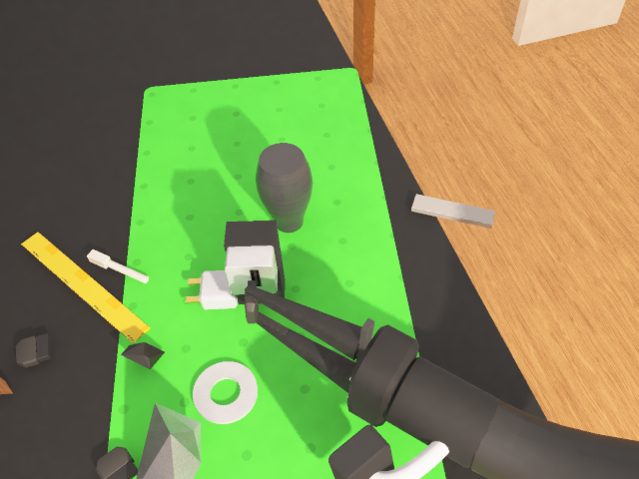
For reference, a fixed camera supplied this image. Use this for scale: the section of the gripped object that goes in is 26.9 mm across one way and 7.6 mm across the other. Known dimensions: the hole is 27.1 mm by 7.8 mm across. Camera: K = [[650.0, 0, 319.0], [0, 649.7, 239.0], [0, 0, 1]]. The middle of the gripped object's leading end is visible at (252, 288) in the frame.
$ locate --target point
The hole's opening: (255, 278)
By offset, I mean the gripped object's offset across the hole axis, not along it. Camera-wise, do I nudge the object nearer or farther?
nearer
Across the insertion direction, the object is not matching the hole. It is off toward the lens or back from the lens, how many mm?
Back from the lens, 3.7 mm.
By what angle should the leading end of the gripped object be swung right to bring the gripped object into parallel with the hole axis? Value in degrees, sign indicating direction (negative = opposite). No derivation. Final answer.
0
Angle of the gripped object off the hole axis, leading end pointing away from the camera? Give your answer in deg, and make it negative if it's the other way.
0
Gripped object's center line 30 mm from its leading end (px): (250, 317)
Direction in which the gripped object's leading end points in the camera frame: [-0.01, -0.79, 0.61]
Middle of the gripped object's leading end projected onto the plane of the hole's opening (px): (253, 280)
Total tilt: 0°
